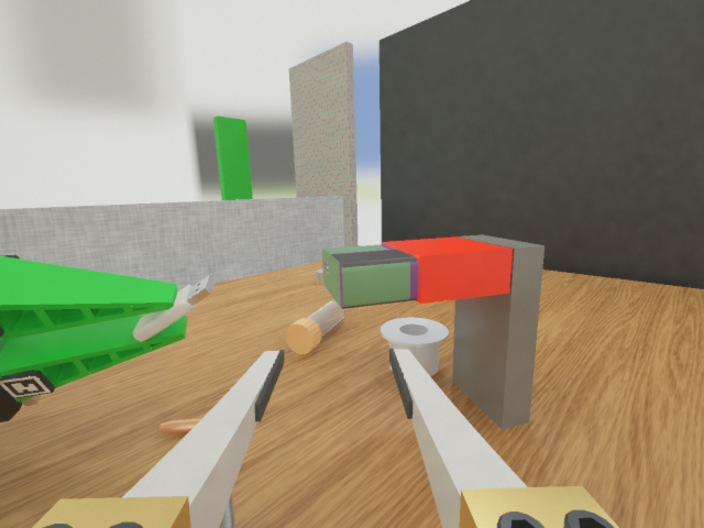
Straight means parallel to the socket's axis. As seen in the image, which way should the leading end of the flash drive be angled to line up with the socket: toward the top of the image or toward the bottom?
bottom
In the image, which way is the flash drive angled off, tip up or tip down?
Tip up
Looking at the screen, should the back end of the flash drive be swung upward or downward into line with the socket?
upward
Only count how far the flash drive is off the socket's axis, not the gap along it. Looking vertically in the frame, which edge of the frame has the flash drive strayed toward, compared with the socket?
The bottom edge
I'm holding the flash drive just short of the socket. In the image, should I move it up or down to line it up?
up
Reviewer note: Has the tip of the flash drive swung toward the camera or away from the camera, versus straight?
The tip has swung 23° toward the camera.
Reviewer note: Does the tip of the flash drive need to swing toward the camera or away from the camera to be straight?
The tip needs to swing 23° away from the camera.
